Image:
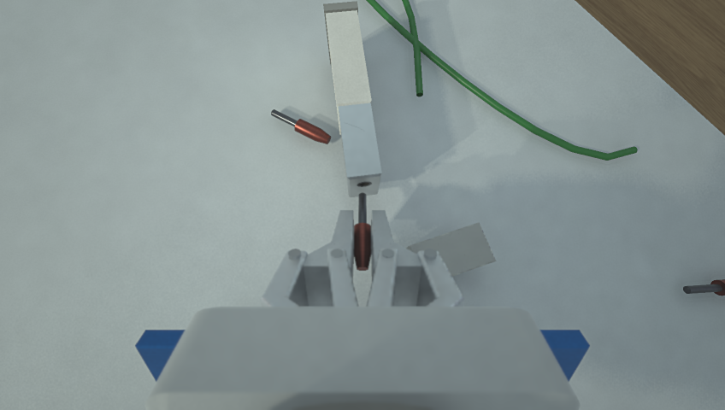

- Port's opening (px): x=364, y=184

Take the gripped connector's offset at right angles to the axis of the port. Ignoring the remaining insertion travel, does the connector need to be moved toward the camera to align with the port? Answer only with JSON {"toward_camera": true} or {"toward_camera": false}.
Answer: {"toward_camera": true}

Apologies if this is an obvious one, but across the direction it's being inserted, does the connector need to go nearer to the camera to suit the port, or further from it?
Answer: nearer
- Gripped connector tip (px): x=362, y=194
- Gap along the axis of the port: 2 mm
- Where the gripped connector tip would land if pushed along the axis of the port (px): x=362, y=190
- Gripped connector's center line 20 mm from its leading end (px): x=362, y=230

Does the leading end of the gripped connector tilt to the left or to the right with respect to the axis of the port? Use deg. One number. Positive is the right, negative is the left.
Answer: 6.6

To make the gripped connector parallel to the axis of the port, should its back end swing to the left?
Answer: No
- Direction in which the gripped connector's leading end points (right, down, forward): [0.00, -0.87, 0.49]

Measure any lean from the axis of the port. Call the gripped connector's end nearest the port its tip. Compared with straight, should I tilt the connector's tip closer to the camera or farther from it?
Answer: Closer to the camera.

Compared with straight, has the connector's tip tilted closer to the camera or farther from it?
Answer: Farther from the camera.

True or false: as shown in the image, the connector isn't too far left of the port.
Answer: False

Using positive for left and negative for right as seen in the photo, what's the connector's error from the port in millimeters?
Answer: +2 mm
